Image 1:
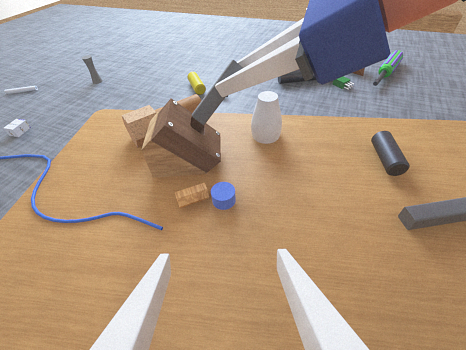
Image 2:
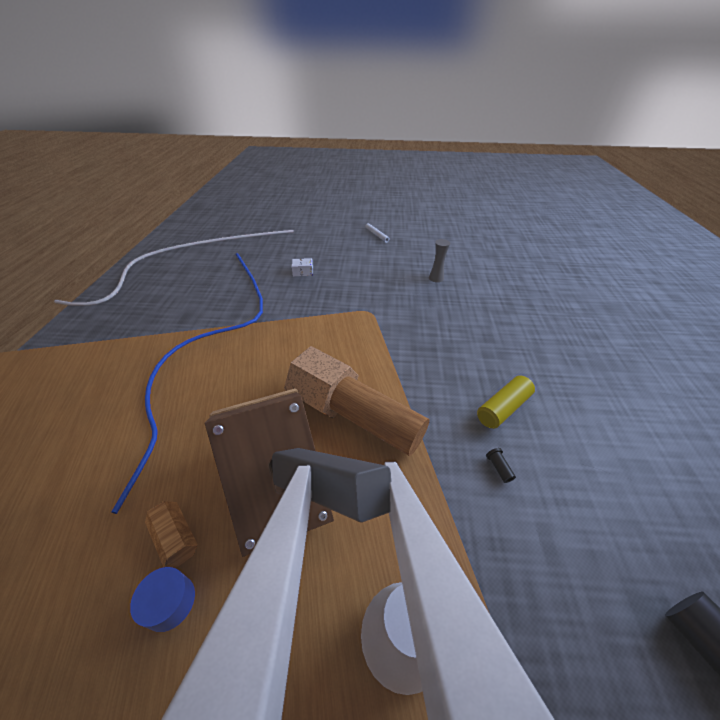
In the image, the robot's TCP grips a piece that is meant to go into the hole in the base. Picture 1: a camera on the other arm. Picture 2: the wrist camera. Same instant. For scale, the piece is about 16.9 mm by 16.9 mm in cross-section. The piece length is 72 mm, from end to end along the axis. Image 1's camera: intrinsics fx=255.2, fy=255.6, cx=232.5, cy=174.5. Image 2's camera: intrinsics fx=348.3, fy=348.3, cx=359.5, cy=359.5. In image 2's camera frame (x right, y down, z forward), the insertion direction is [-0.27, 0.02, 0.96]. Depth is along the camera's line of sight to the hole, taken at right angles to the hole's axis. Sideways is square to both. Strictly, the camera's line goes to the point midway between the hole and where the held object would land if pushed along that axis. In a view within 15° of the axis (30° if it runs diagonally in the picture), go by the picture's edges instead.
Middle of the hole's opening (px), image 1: (197, 125)
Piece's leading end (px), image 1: (197, 119)
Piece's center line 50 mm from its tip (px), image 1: (225, 82)
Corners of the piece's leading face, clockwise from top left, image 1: (192, 114), (203, 122), (203, 125), (191, 116)
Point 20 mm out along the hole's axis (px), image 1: (209, 114)
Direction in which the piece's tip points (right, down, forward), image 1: [-0.63, 0.75, 0.22]
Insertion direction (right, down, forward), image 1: [-0.69, 0.52, 0.51]
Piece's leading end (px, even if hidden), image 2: (287, 466)
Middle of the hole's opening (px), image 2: (289, 472)
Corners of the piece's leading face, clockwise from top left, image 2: (272, 453), (300, 448), (302, 478), (273, 485)
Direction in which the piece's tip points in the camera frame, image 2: [-0.60, 0.11, 0.79]
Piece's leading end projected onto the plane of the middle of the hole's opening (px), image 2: (286, 462)
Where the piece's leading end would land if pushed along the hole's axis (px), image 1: (194, 123)
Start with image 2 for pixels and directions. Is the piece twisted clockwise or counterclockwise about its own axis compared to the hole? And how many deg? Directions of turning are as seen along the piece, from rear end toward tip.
Clockwise, 13°
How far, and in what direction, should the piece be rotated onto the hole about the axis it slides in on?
13 degrees counterclockwise
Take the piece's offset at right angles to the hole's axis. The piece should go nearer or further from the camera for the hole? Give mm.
Further, 5.3 mm.
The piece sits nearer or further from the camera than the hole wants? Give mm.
Nearer, 5.3 mm.
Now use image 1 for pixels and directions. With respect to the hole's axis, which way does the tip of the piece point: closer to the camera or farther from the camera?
Closer
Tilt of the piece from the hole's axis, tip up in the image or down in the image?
Down
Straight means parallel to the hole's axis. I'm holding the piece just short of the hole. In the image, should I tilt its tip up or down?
Up
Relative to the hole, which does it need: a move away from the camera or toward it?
away
